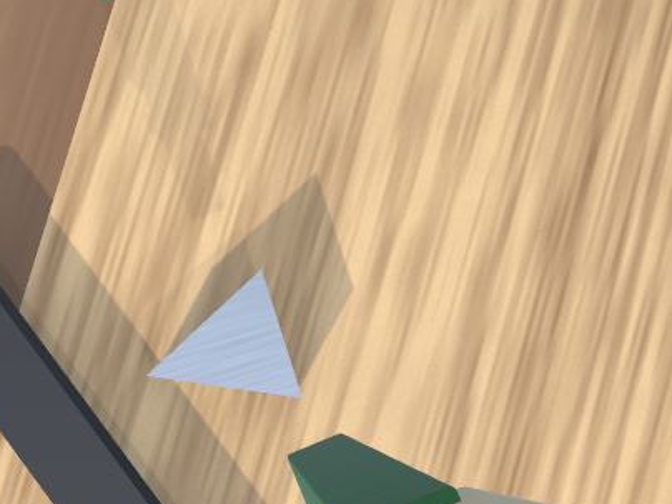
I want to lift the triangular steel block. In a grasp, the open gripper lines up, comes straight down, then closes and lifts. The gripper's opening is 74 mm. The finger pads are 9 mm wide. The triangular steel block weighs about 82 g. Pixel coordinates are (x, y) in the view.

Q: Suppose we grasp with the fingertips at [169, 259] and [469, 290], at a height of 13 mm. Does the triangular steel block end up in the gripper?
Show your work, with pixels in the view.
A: Way in: clear.
The fingers overlap it by 6 mm from their tips.
They only catch its edge, so the first finger pushes it aside.
Answer: No.
